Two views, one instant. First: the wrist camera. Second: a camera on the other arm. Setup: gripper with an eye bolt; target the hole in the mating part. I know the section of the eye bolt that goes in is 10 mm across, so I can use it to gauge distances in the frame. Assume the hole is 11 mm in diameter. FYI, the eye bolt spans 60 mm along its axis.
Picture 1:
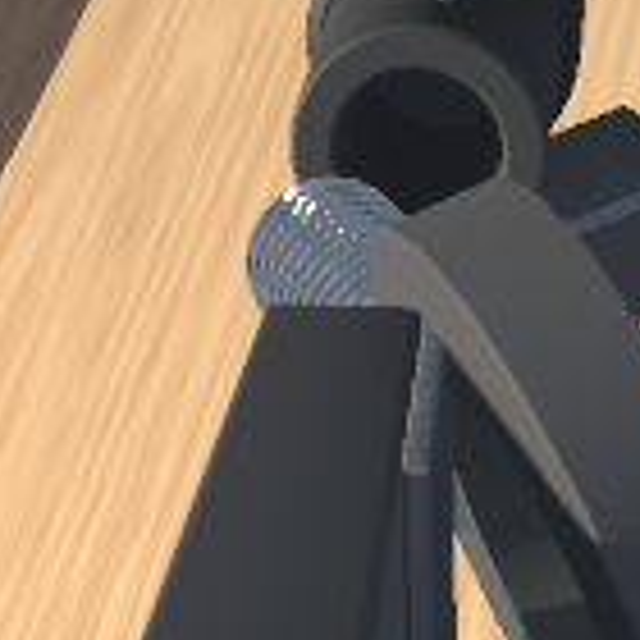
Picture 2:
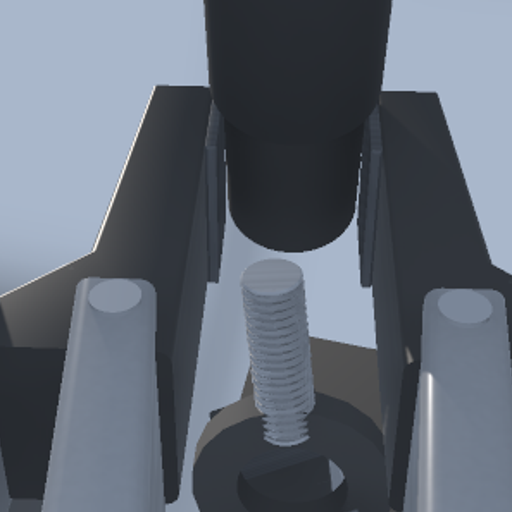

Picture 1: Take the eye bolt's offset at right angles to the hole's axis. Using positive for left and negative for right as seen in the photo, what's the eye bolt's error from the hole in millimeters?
+4 mm
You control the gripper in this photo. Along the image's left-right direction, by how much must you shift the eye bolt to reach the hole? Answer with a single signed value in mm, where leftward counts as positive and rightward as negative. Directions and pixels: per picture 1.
-4 mm
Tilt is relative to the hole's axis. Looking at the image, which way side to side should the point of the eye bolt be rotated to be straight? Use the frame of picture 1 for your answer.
Right
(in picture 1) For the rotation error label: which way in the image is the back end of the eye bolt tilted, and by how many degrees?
Right, 22°
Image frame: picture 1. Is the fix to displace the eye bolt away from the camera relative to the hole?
Yes
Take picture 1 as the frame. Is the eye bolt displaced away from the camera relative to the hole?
No
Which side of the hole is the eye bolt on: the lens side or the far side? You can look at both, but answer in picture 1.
the lens side
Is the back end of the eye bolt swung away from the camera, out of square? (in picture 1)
No
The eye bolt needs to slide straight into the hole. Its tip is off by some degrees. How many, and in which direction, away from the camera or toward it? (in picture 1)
8 degrees, away from the camera.
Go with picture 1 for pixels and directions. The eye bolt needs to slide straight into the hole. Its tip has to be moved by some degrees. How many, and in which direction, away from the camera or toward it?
8 degrees, toward the camera.
